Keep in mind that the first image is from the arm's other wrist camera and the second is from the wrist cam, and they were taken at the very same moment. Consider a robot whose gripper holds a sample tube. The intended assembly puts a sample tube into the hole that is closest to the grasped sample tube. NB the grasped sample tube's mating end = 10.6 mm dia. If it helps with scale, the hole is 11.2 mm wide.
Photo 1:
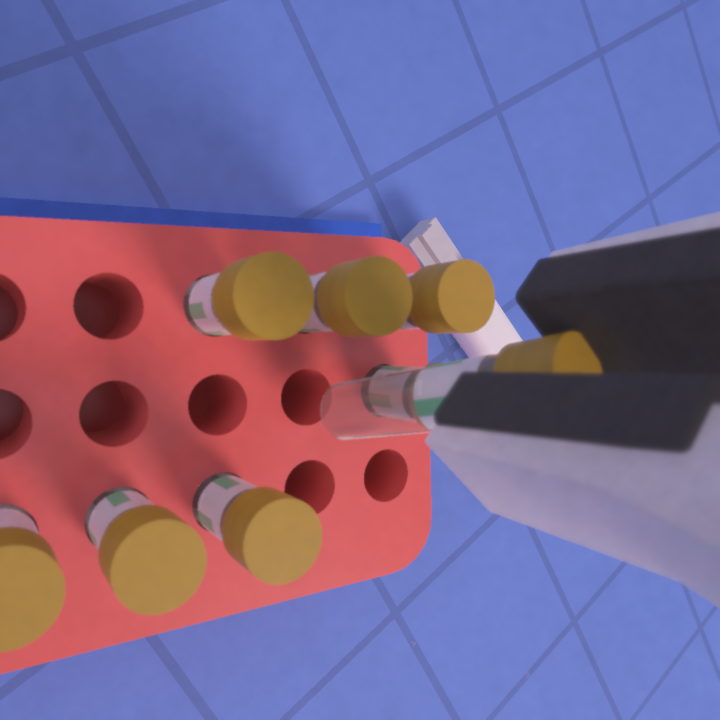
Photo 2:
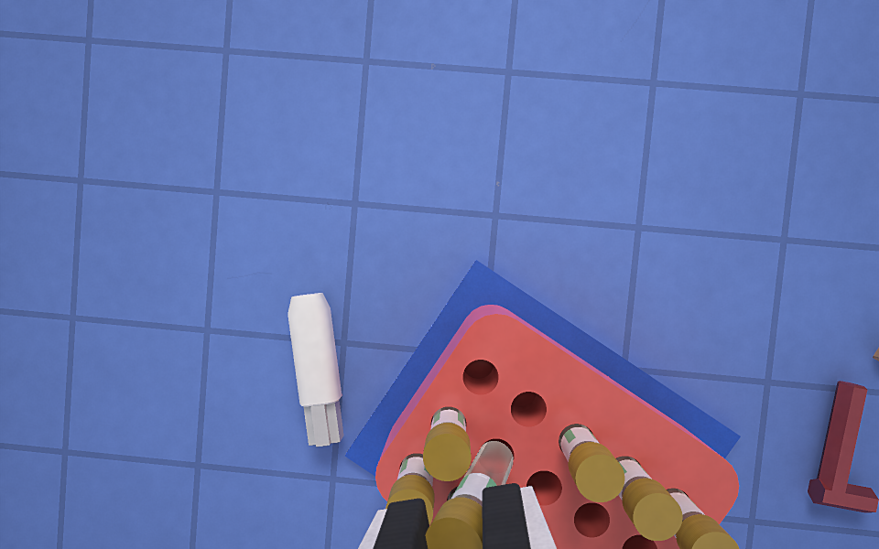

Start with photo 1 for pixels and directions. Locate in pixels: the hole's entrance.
(306, 397)

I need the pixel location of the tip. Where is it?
(340, 411)

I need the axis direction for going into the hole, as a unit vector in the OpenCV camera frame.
[-0.51, -0.03, 0.86]

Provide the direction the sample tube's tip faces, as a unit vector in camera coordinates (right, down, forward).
[-0.66, 0.14, 0.74]

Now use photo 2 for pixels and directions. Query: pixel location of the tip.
(496, 457)

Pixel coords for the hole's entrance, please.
(496, 456)

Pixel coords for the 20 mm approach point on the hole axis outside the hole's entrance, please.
(501, 483)

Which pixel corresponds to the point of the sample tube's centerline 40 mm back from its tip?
(463, 526)

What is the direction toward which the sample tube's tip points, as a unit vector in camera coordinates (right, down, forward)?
[0.29, -0.06, 0.96]

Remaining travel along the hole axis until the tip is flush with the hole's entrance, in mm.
8.9 mm

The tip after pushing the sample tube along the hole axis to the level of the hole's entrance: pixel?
(494, 446)

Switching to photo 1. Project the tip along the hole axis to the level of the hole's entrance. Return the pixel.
(317, 407)

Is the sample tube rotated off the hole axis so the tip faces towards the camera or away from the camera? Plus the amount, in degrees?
Towards, 9°

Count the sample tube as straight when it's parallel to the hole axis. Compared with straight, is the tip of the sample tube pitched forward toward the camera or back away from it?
The tip is pitched forward toward the camera.

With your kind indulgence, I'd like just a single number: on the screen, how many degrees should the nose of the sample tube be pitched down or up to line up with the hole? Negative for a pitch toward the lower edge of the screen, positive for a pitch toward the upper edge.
+11°

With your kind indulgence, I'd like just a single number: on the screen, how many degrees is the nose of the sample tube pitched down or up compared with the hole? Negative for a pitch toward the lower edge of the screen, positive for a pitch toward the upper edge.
-11°

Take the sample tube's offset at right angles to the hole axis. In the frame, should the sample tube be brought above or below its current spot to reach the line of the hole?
Above

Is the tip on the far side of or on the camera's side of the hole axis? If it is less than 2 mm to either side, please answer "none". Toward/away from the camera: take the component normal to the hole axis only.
Far side

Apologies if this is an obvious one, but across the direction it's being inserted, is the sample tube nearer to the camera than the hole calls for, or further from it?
further

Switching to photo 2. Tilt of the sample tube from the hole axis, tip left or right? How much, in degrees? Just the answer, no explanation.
Right, 15°

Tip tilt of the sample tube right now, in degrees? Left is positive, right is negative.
-15°
